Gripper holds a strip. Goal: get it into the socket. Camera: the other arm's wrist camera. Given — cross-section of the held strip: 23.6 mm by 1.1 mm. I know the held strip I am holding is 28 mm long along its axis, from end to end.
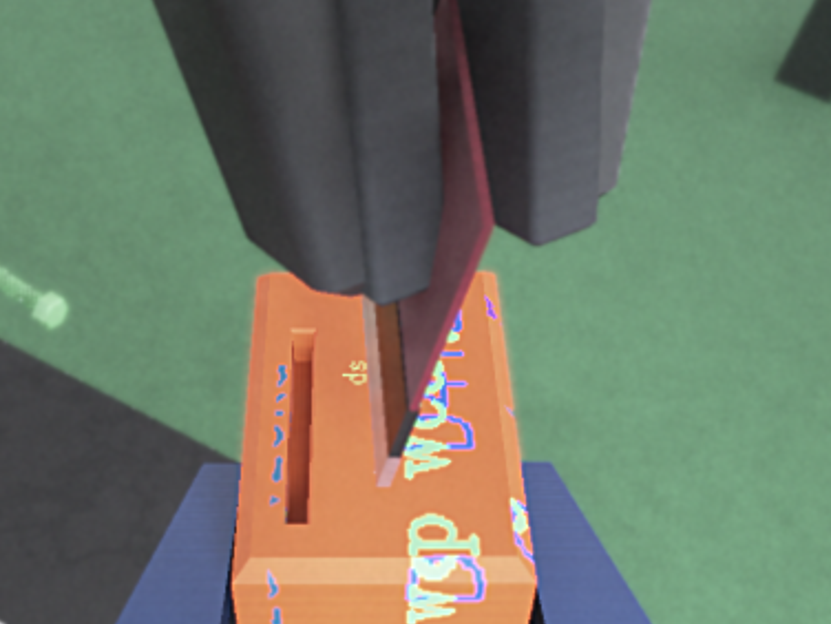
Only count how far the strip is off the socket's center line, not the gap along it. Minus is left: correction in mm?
-7 mm

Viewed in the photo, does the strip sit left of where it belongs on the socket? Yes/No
No

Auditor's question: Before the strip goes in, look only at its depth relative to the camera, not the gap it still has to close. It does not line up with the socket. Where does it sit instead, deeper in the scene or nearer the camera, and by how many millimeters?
Nearer the camera, 3 mm

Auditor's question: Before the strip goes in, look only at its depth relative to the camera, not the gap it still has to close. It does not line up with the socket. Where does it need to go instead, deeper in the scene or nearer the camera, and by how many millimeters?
Deeper in the scene, 3 mm

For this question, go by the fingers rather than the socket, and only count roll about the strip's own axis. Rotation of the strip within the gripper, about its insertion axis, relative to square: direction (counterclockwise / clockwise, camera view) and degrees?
clockwise, 27°

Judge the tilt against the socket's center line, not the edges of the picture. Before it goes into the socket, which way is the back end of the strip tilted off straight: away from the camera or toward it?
The back end is tilted 9° toward the camera.

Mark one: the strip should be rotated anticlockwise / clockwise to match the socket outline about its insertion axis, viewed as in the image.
clockwise

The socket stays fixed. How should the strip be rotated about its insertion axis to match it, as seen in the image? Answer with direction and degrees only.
clockwise 4 degrees

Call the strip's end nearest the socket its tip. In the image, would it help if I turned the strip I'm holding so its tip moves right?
Yes

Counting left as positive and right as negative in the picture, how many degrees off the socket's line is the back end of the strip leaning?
-11°
